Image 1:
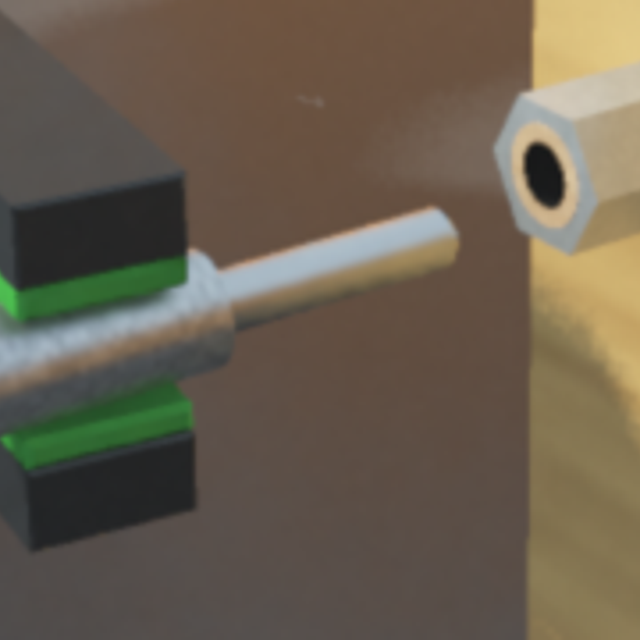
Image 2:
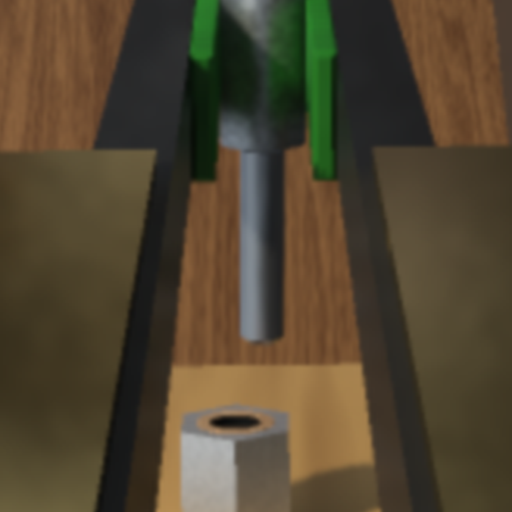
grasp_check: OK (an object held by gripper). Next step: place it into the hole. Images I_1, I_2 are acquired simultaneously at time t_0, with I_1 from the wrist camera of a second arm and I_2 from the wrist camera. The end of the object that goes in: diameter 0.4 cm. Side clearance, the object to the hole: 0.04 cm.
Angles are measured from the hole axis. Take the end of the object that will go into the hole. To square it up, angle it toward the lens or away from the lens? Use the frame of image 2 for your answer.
Toward the lens

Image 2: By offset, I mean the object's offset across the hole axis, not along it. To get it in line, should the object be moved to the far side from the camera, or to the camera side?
To the far side from the camera, 0.7 mm.

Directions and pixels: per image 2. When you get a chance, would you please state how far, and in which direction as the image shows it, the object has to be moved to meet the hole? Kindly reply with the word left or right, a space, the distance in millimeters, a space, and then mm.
left 2.5 mm

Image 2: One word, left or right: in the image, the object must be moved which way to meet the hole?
left
